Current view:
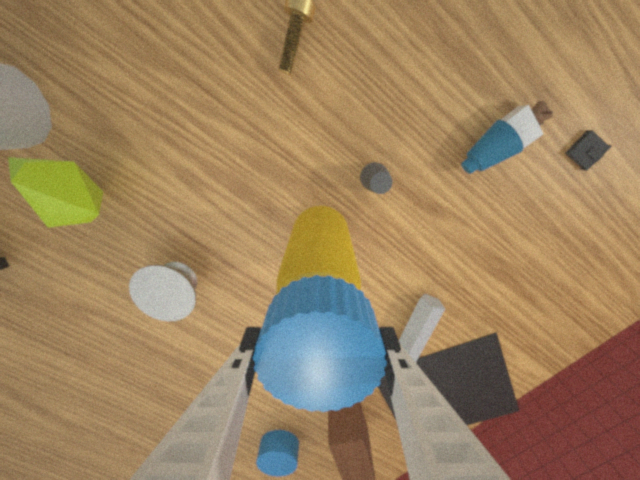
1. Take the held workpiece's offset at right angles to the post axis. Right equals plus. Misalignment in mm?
1.5 mm
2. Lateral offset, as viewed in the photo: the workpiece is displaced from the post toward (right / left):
Right
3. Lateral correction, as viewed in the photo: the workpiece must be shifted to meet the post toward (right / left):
Left
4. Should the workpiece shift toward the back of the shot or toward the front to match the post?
Toward the back
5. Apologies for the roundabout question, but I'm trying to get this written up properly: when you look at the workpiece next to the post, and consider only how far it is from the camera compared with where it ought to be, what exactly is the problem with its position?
It's too close to the camera
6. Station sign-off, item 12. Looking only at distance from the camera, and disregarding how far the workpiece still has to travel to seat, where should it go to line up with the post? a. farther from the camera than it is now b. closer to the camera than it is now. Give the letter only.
a
